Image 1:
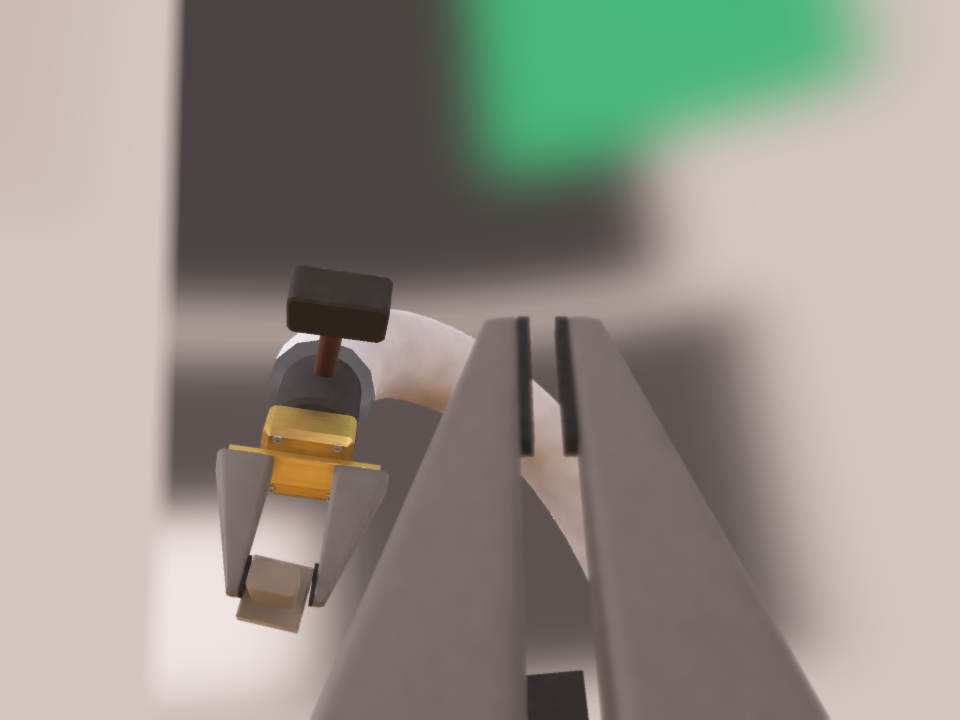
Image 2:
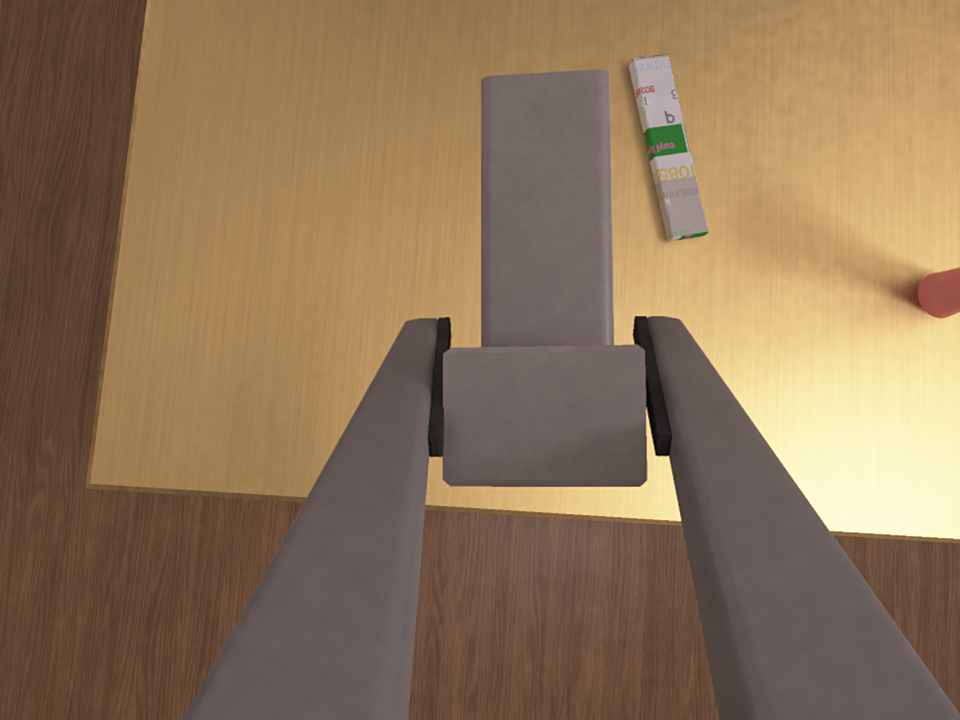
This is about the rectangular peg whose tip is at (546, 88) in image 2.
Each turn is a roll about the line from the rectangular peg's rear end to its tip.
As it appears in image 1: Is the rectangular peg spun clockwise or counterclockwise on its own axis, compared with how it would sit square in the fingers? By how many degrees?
6° clockwise
